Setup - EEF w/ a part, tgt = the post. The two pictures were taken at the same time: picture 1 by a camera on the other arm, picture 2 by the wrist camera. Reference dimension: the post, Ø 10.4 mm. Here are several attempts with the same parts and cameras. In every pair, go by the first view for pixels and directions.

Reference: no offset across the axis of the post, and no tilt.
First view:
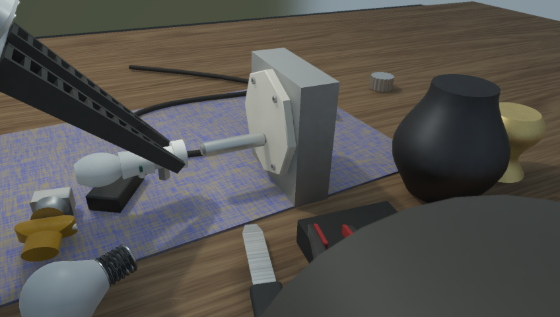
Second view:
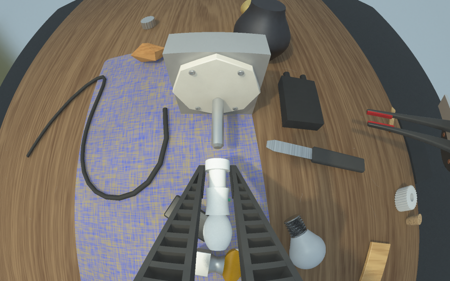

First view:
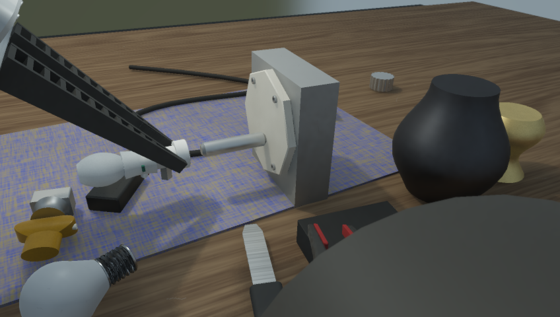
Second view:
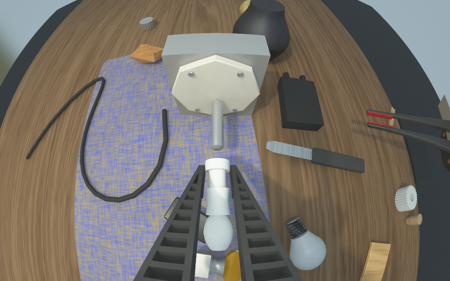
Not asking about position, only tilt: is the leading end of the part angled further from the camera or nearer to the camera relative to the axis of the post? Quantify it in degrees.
0.2 deg further
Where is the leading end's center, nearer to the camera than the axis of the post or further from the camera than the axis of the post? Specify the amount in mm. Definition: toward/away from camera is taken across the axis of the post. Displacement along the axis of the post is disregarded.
0.1 mm nearer
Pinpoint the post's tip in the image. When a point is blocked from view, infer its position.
(201, 150)
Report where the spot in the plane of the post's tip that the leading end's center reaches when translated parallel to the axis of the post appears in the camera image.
(201, 150)
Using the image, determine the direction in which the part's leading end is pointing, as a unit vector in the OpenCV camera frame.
[0.91, -0.20, 0.36]

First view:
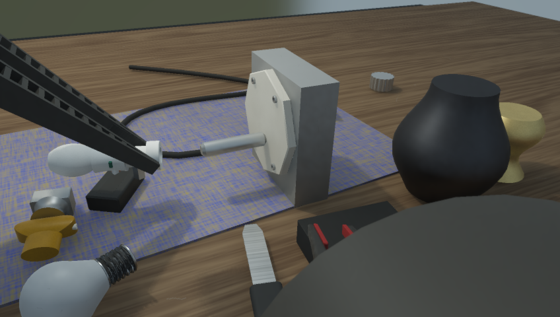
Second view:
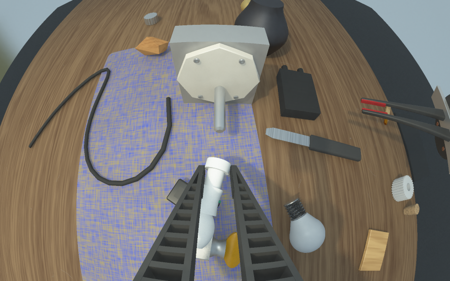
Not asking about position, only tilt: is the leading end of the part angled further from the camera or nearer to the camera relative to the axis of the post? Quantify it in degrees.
13.4 deg nearer
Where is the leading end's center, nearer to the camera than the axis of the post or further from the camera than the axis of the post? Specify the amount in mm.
0.6 mm nearer
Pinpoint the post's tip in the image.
(201, 150)
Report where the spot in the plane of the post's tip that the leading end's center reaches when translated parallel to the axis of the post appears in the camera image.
(200, 147)
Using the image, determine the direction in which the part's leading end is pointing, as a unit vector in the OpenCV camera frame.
[0.99, -0.06, 0.14]

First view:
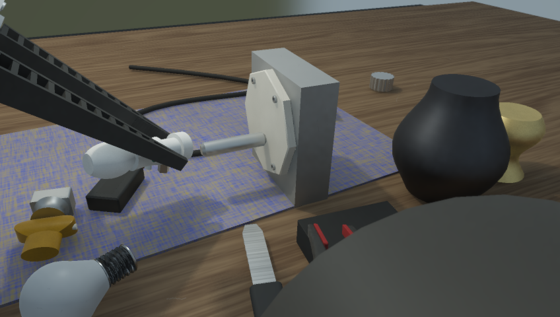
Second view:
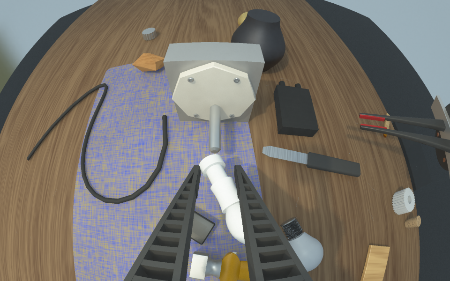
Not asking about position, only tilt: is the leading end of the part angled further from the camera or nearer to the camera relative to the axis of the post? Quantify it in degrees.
28.1 deg further
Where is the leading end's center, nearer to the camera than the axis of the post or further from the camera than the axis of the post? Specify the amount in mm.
1.1 mm further
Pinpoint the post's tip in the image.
(201, 150)
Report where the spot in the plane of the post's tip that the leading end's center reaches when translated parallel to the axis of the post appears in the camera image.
(199, 143)
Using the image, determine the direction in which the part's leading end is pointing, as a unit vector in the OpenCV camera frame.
[0.63, -0.18, 0.76]

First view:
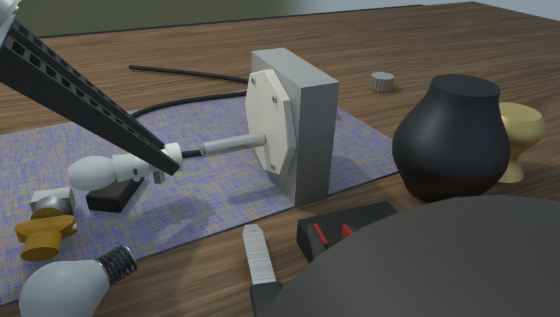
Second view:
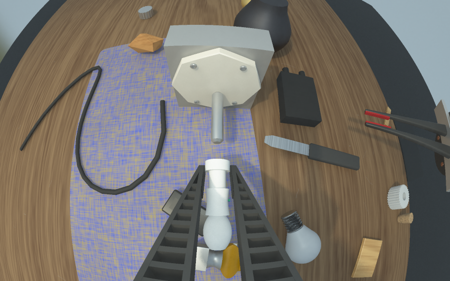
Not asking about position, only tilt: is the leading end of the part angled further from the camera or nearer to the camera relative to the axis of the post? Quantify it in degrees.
0.0 deg
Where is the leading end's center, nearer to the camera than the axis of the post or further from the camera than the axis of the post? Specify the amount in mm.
0.2 mm further
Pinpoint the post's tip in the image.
(201, 150)
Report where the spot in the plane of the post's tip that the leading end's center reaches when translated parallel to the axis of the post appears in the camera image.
(201, 152)
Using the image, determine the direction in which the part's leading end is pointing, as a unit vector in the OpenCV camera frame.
[0.91, -0.20, 0.36]

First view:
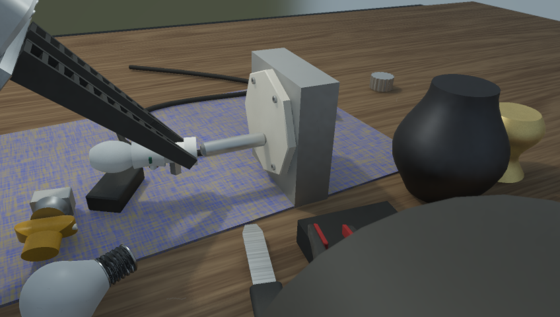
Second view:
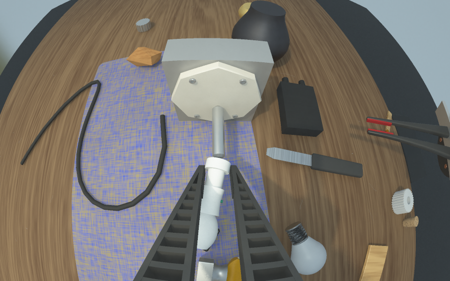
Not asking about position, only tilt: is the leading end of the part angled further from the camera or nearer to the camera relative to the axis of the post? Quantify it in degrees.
11.6 deg nearer
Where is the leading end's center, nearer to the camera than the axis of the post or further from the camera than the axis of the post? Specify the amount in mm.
0.0 mm
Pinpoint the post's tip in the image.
(201, 150)
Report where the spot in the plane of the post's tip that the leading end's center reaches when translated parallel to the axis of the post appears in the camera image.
(201, 150)
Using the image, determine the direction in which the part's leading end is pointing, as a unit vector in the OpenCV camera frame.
[0.98, -0.07, 0.17]
